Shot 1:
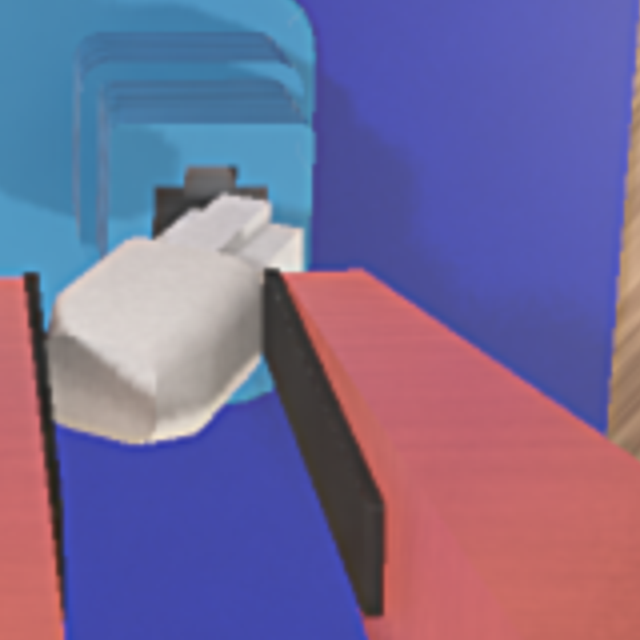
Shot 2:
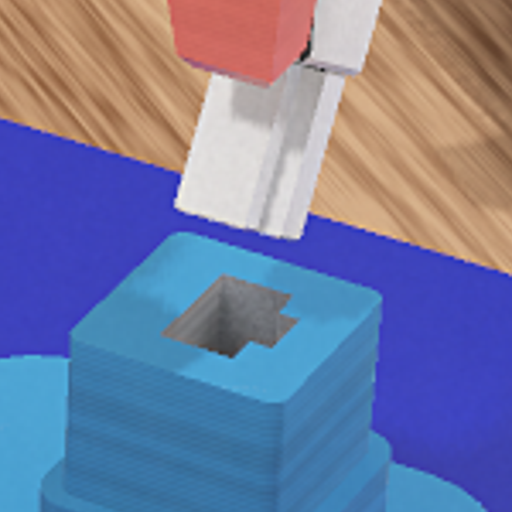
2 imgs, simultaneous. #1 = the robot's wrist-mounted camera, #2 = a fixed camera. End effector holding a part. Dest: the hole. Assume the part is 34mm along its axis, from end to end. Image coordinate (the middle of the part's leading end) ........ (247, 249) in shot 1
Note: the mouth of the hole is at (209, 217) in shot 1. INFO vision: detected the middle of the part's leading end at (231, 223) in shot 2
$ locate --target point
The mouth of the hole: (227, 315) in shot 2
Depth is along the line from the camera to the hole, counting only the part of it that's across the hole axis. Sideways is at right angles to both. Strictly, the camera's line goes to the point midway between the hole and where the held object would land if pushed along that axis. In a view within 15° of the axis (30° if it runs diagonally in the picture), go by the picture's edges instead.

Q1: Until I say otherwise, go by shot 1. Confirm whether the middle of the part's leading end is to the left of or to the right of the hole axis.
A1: right
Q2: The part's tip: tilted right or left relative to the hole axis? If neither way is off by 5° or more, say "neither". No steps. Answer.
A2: right
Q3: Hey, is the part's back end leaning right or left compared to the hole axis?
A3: left
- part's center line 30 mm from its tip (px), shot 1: (119, 369)
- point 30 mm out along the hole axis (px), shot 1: (257, 341)
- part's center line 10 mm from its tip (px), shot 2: (263, 111)
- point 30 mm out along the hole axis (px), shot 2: (248, 14)
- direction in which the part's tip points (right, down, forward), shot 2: [-0.27, 0.96, 0.03]
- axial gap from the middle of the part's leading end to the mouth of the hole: 10.8 mm
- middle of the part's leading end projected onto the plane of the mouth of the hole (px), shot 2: (224, 329)
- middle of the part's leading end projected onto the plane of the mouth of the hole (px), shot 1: (230, 209)
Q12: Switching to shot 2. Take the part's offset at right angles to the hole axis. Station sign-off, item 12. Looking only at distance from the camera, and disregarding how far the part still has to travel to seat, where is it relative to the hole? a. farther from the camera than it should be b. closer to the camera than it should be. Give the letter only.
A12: b
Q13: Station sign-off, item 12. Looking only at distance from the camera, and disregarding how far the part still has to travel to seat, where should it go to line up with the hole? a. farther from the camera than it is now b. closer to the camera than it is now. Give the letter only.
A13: a
